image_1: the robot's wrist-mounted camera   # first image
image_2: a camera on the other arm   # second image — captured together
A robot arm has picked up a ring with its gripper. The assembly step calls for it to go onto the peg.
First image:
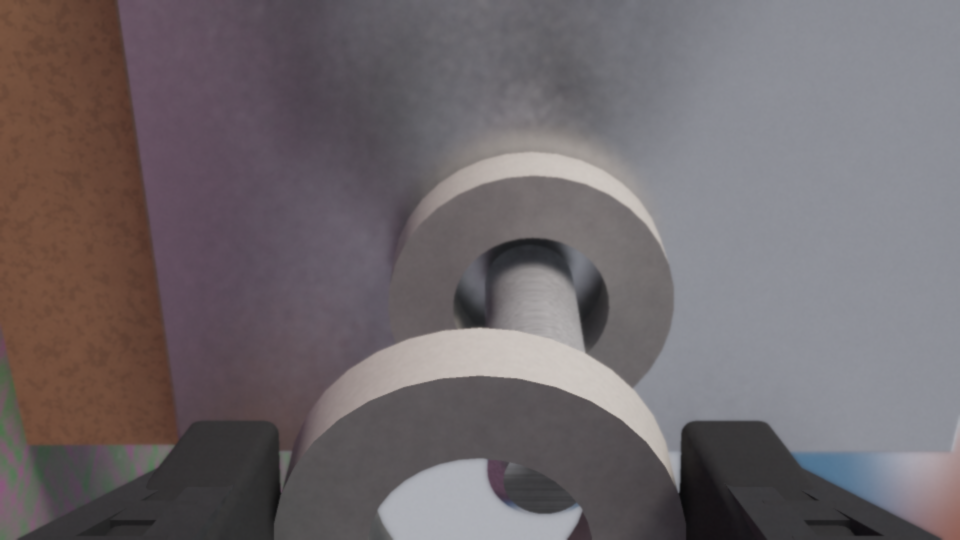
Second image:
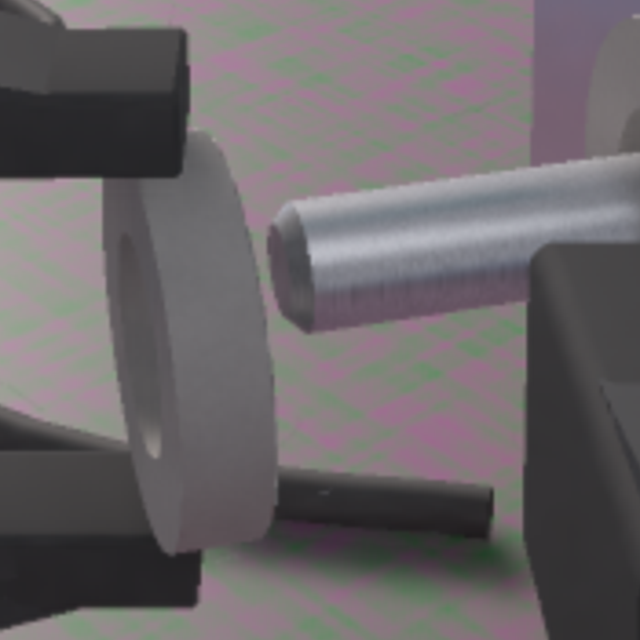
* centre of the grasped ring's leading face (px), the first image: (480, 494)
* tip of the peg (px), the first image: (545, 480)
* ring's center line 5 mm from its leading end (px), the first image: (479, 529)
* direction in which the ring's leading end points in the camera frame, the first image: [0.00, -0.44, 0.90]
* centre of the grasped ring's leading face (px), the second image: (229, 331)
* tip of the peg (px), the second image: (279, 270)
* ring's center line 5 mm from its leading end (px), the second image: (172, 339)
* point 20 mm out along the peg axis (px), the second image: (47, 304)
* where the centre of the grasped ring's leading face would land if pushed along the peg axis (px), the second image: (275, 324)
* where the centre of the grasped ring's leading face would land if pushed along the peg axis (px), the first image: (480, 466)
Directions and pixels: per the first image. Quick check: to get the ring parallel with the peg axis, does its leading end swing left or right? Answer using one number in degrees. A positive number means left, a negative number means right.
0
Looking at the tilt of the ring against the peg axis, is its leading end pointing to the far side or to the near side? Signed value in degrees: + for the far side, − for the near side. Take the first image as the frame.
0
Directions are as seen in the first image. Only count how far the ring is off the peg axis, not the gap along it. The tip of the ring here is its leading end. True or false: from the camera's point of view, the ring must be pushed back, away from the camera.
True
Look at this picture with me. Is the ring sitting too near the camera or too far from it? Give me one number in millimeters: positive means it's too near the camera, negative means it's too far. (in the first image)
+1.9 mm
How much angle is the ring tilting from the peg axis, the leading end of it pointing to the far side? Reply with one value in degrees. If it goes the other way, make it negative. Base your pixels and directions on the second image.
0
